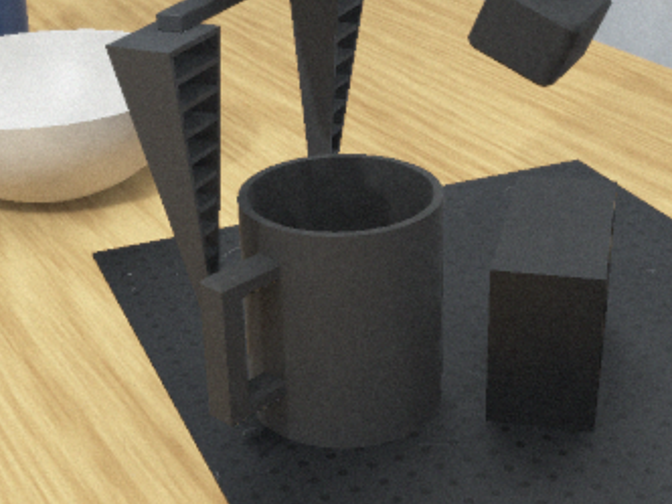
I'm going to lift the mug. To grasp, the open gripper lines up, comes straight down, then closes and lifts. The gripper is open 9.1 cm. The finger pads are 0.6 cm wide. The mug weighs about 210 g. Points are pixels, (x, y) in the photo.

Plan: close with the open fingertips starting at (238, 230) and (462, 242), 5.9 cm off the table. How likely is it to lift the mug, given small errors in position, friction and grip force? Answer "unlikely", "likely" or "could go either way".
could go either way
